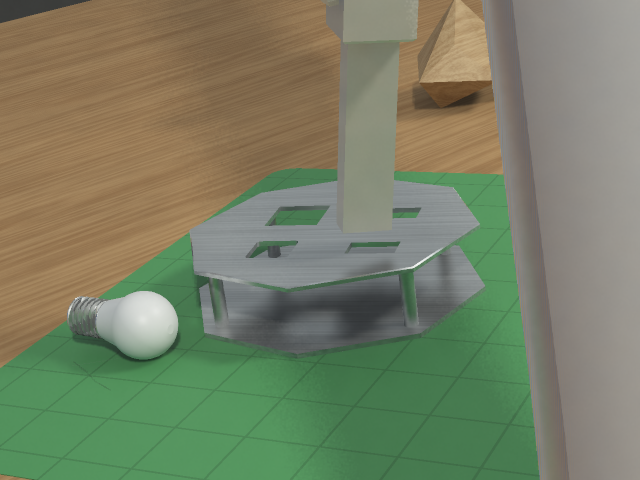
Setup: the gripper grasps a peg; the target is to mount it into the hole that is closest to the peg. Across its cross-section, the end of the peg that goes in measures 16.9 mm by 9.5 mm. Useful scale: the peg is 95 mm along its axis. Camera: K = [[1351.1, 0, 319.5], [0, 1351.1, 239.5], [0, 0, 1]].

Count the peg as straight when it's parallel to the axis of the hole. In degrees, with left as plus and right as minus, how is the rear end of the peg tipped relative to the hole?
-8°
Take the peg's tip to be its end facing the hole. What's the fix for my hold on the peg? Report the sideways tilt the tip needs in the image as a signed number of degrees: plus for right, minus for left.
8°
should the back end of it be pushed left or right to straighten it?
left
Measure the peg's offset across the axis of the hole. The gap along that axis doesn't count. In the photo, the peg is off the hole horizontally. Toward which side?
The left side
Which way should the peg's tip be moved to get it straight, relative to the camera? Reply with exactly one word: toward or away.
toward
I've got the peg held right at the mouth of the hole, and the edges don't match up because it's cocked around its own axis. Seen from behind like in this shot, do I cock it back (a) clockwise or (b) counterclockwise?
a
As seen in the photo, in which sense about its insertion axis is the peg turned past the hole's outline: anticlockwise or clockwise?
anticlockwise
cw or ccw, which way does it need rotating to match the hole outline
cw
